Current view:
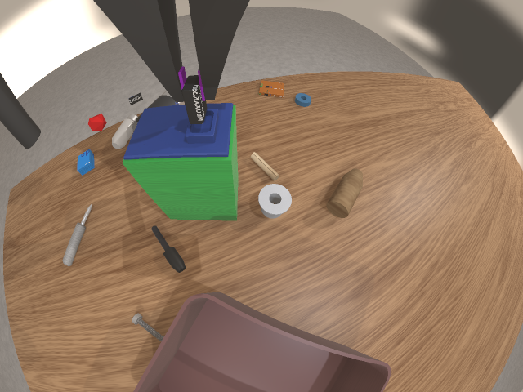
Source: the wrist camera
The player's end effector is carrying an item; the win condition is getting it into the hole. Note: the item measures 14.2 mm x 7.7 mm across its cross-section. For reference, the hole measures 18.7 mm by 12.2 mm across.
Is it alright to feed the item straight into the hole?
Yes. It's lined up and straight, so guide it straight in.

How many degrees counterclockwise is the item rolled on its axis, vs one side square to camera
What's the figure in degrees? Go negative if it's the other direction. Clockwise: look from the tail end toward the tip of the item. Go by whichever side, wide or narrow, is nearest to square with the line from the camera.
-17
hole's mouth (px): (202, 121)
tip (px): (198, 115)
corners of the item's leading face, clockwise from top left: (194, 108), (207, 107), (203, 124), (189, 124)
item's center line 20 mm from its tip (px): (193, 86)
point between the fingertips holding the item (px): (196, 98)
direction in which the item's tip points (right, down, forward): [-0.07, 0.44, 0.90]
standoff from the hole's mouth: 0.41 cm
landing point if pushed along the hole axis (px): (199, 120)
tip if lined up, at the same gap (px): (201, 115)
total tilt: 0 degrees
